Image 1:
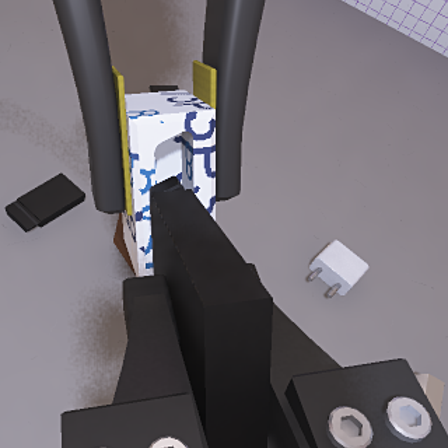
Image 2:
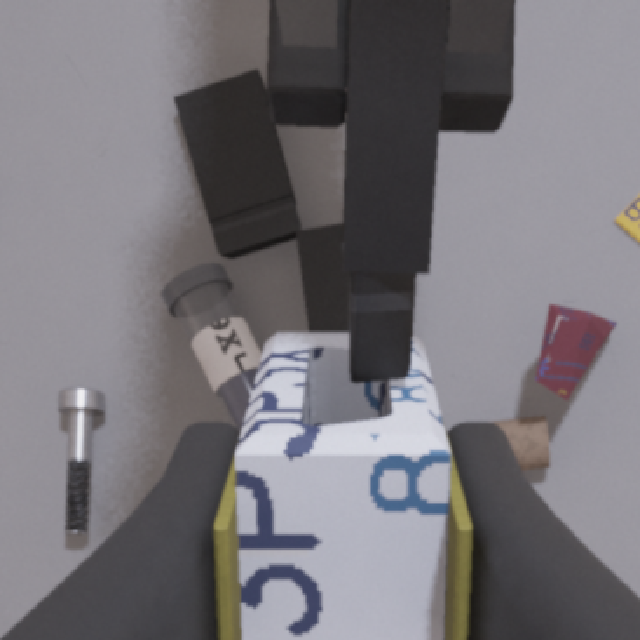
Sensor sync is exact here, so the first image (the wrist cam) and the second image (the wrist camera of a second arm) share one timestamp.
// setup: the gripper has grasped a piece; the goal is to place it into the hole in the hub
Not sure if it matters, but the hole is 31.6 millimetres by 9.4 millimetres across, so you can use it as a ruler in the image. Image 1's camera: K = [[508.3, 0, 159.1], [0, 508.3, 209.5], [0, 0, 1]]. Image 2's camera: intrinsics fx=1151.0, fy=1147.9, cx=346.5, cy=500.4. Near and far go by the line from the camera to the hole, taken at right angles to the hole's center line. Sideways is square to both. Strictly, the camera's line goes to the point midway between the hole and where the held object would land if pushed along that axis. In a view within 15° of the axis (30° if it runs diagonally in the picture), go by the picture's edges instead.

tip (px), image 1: (164, 231)
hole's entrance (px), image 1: (175, 196)
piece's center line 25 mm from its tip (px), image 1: (186, 280)
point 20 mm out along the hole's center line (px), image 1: (197, 229)
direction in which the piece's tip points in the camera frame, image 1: [-0.17, -0.35, 0.92]
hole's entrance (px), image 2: (347, 381)
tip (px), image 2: (377, 348)
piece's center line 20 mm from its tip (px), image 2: (385, 173)
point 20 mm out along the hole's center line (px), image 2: (347, 197)
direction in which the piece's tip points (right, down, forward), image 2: [-0.03, 0.92, 0.39]
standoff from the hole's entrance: 1.7 mm
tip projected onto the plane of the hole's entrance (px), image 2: (376, 362)
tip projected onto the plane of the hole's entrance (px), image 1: (162, 228)

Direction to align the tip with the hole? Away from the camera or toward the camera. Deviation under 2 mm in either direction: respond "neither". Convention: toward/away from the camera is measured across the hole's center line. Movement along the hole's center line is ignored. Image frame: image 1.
toward

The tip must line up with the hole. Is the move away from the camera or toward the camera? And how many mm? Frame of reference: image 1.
toward, 5.8 mm

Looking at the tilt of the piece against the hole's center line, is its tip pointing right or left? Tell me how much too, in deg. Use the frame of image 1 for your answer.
right, 1°

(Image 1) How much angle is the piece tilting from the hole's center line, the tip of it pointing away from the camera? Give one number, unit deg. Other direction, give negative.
+2

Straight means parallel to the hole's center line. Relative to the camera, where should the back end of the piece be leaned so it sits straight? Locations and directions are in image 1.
Away from the camera
